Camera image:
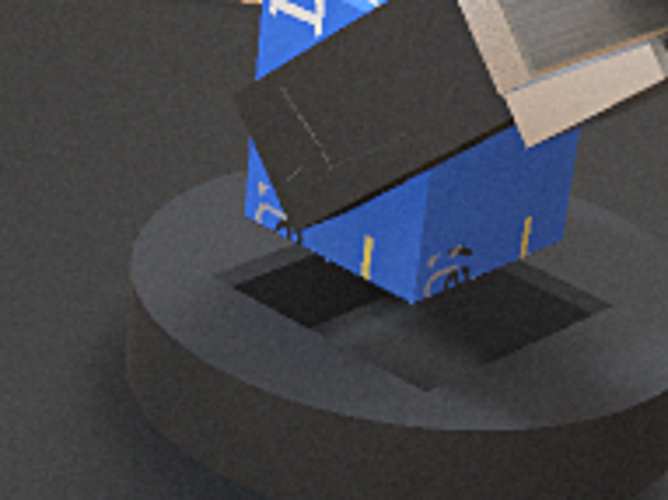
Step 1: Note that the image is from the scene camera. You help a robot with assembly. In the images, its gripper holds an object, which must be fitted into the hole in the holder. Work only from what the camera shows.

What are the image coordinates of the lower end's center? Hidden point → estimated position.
x=404, y=230
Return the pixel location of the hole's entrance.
x=413, y=290
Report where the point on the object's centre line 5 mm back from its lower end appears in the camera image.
x=407, y=200
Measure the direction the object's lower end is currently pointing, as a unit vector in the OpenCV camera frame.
[-0.11, 0.86, 0.50]
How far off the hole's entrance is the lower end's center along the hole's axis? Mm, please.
9.3 mm
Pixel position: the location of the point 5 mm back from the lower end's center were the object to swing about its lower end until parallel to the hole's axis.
x=407, y=200
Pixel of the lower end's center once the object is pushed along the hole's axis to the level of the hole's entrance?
x=397, y=285
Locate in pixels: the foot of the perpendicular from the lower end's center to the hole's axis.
x=420, y=235
